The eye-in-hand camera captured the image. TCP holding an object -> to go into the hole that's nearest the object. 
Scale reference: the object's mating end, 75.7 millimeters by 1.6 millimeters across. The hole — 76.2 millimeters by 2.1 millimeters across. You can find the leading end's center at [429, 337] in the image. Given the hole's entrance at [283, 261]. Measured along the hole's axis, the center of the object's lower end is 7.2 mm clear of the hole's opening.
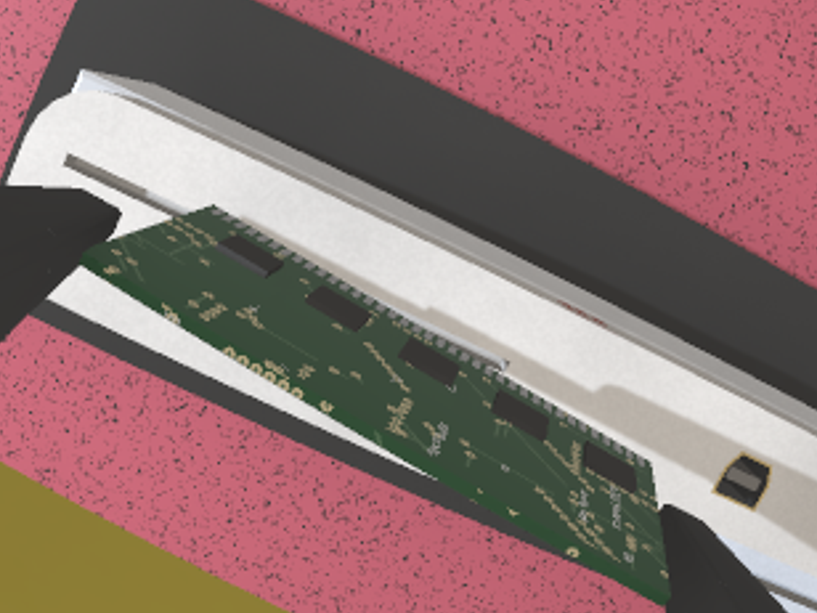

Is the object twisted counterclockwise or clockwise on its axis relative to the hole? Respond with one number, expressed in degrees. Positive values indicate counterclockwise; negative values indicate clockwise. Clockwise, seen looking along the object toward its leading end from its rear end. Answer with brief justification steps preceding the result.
Across its leading end, its midline runs from [220, 214] to [639, 460]
Matched to the hole, that would run from [215, 226] to [646, 449]
So it's rolled about 3° clockwise
=> -3
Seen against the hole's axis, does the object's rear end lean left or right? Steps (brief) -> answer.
Leading end at [429, 337]
30 mm back along its center line: [389, 400]
If it were straight, that would be at [438, 389]
The difference has a component of 49.7 px left
At about 8.58 px/mm, that's 49.7 / 8.58 = 5.8 mm
Its rear end leans asin(5.8 / 30) = 11° that way, so its leading end points right
=> left
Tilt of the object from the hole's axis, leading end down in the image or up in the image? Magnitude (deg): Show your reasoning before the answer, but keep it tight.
Leading end at [429, 337]
30 mm back along its center line: [389, 400]
If it were straight, that would be at [438, 389]
The difference has a component of 11.6 px down in the image
At about 8.3 px/mm, that's 11.6 / 8.3 = 1.4 mm
Its rear end leans asin(1.4 / 30) = 3° that way, so its leading end points up in the image
=> up, 3°
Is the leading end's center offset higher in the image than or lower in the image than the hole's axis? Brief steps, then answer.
Leading end at [429, 337], hole at [283, 261]
Gap along the axis ≈ 7.2 mm
Pushed straight in, it lands at [427, 327]
Its miss has a component of 68.8 px down in the image
Scale that way ≈ 6.5 px/mm
Offset = 68.8 / 6.5 = 10.6 mm
=> lower
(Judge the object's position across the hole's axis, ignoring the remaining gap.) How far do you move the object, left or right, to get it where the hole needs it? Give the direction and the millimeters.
21.8 mm left
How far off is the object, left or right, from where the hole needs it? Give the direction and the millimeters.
21.8 mm right
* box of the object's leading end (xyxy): [218, 209, 642, 464]
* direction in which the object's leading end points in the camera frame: [0.11, -0.27, 0.96]
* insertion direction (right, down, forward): [-0.08, -0.23, 0.97]
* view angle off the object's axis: 17°
